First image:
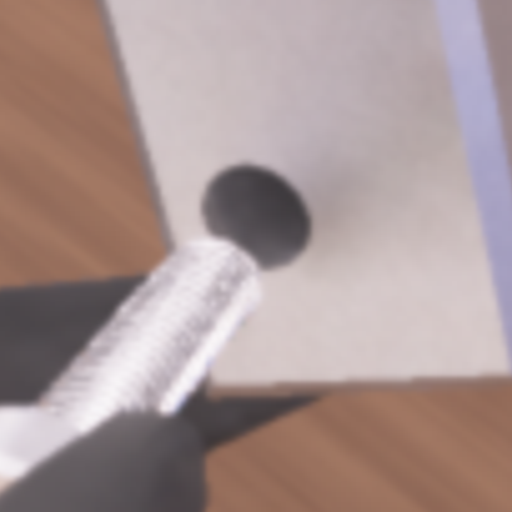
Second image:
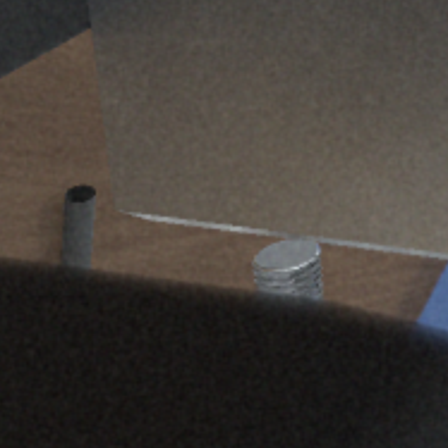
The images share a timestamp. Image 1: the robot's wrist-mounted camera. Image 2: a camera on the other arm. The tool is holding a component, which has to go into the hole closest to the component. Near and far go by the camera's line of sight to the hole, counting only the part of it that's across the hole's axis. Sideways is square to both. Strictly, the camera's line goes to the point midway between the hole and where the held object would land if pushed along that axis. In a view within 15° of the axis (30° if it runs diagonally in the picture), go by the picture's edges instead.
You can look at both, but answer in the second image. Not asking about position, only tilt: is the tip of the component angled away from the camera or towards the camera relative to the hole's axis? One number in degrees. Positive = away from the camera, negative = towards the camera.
-3
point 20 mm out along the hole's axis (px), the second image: (318, 369)
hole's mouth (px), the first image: (256, 217)
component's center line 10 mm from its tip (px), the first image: (153, 354)
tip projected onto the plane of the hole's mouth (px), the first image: (252, 246)
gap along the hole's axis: 5.4 mm

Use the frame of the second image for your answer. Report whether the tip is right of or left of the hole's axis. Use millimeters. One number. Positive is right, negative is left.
-2.0

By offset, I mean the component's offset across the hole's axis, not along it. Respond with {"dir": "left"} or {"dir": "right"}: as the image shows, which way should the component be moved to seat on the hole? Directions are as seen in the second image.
{"dir": "right"}
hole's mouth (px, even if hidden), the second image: (306, 205)
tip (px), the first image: (217, 279)
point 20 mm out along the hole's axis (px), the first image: (112, 351)
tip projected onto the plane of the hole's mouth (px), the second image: (283, 207)
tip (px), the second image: (286, 253)

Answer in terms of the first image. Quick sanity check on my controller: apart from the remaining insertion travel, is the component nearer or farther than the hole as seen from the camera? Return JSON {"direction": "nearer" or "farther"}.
{"direction": "farther"}

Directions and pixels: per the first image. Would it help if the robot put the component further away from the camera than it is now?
No
